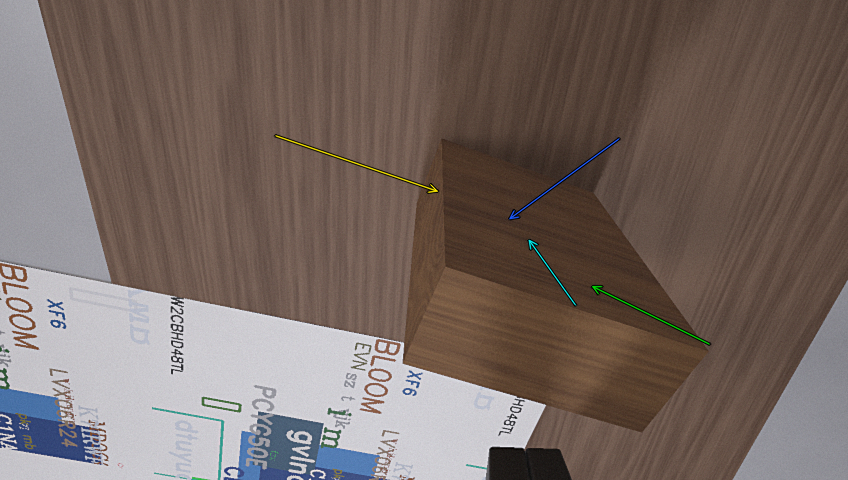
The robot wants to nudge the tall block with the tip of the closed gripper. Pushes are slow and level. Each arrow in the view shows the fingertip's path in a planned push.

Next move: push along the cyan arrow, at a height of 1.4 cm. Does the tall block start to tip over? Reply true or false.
false
